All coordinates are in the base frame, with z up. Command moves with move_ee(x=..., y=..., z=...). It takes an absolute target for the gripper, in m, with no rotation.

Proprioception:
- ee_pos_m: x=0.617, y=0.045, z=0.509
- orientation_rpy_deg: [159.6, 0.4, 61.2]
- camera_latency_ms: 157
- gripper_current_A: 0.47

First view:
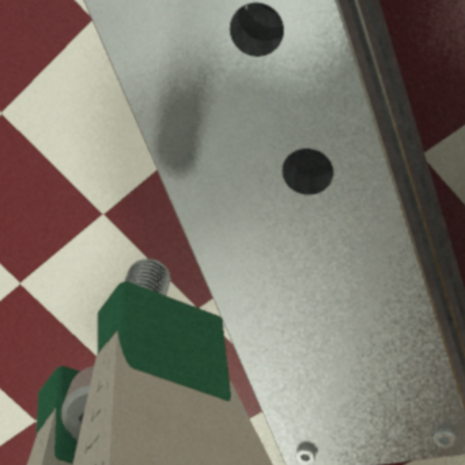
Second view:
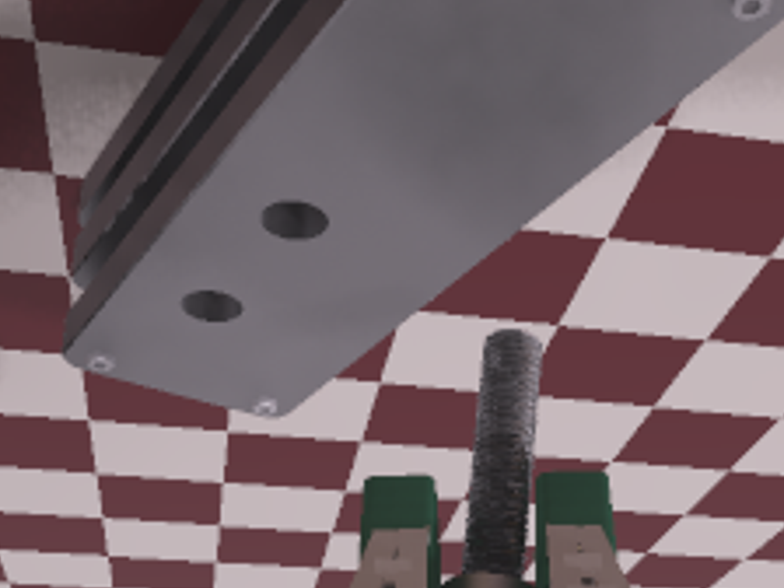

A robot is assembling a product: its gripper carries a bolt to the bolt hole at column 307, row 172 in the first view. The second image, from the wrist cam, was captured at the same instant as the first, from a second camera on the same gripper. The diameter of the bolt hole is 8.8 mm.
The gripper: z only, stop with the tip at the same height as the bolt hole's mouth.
move_ee(x=0.617, y=0.045, z=0.497)

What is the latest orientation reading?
[159.6, 0.4, 61.2]

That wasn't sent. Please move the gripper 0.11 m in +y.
move_ee(x=0.617, y=0.155, z=0.509)
